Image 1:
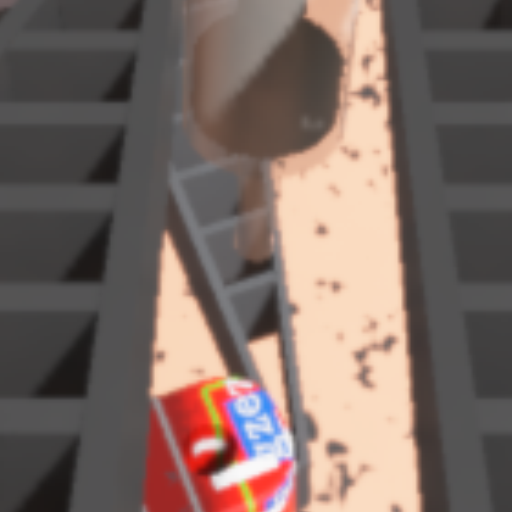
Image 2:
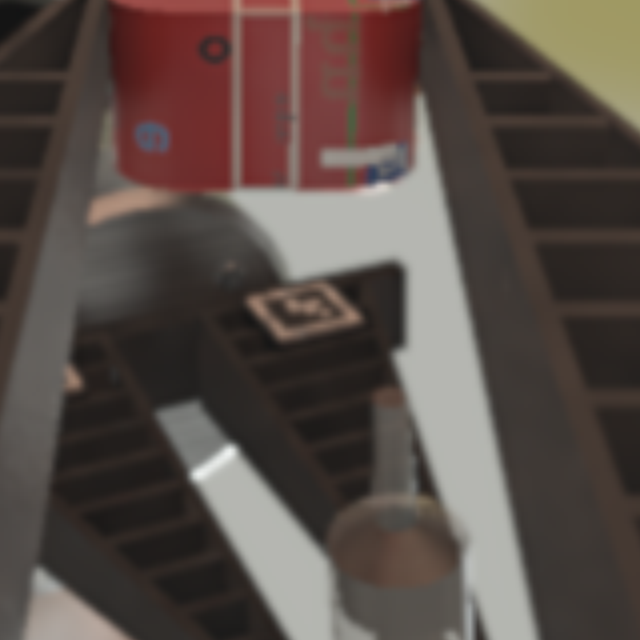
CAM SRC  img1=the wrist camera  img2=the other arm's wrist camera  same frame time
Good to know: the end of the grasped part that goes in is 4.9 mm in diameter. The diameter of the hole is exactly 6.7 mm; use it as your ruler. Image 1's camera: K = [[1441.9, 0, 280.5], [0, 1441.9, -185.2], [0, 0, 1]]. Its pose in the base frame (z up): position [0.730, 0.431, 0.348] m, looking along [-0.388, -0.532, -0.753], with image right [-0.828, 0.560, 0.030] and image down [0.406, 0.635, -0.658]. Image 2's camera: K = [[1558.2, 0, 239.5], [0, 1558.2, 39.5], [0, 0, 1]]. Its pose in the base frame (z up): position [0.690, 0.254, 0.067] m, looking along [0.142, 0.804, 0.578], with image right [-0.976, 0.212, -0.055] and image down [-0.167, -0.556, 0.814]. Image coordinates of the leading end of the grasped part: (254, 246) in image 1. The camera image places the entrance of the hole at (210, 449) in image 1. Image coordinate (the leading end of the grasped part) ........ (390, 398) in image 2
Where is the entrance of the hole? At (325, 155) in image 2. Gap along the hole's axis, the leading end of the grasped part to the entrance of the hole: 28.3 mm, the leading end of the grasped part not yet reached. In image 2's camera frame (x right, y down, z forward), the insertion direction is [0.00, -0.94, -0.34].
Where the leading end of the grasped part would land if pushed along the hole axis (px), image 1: (261, 405)
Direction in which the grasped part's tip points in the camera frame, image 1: [-0.06, 0.84, 0.55]
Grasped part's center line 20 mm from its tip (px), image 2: (397, 543)

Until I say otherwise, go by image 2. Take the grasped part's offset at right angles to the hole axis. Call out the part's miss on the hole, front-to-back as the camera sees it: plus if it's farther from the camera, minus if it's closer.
-2.2 mm

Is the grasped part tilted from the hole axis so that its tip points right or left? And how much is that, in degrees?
4° left

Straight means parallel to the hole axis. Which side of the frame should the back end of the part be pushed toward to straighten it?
Left
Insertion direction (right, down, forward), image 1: [0.02, 0.84, 0.55]
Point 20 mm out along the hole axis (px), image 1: (201, 339)
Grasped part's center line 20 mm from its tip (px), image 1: (264, 113)
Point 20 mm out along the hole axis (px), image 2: (322, 319)
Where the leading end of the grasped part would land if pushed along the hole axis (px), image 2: (399, 167)
